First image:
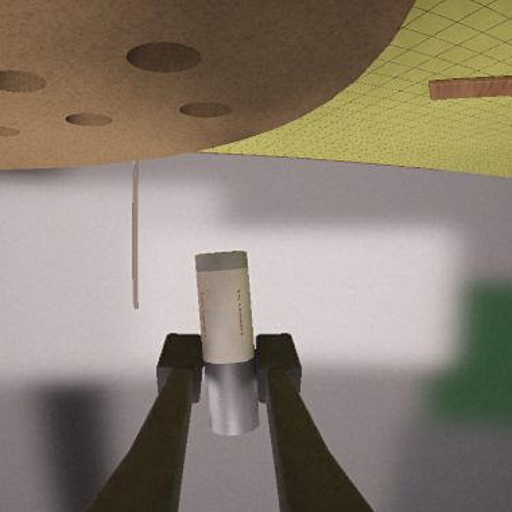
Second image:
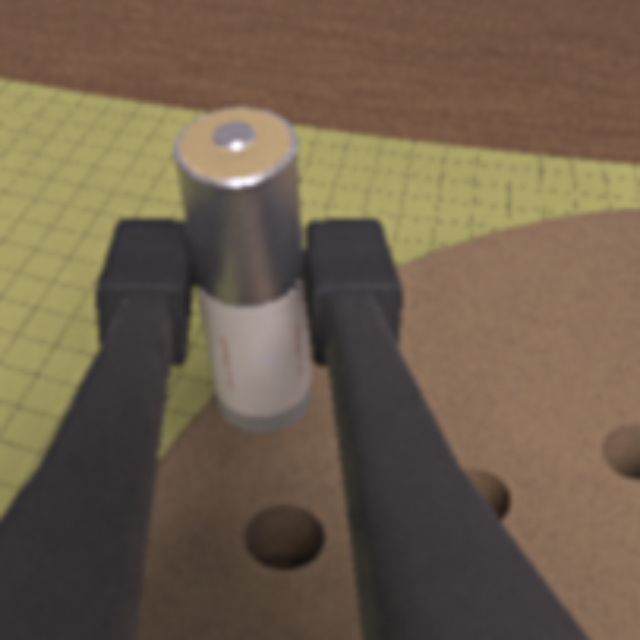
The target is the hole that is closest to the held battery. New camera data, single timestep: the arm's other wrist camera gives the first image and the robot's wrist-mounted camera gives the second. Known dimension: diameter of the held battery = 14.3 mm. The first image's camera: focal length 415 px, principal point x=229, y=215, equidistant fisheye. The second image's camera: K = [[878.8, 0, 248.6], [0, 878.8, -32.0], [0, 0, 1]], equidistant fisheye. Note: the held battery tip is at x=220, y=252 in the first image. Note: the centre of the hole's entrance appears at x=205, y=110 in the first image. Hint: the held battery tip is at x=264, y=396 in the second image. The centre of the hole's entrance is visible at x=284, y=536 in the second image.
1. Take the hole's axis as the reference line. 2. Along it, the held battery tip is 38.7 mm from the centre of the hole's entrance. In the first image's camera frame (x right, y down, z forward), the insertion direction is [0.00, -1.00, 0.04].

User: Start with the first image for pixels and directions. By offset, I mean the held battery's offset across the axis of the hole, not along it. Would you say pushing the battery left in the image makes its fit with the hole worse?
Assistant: No
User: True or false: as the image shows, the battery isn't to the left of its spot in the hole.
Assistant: True
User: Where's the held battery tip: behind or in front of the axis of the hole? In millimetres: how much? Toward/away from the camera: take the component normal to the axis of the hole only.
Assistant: behind, 3 mm
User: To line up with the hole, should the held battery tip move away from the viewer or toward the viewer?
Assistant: toward
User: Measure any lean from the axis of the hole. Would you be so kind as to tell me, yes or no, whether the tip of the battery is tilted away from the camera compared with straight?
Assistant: Yes
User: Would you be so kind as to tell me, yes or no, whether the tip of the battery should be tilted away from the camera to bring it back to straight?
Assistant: No
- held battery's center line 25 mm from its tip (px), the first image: x=227, y=343
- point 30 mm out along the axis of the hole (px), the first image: x=205, y=220
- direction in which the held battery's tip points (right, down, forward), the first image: [-0.08, -0.99, 0.11]
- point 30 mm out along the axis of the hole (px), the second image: x=290, y=443
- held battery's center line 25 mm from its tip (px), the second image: x=251, y=288
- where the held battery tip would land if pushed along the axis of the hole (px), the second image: x=261, y=523
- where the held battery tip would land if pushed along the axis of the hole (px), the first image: x=220, y=113
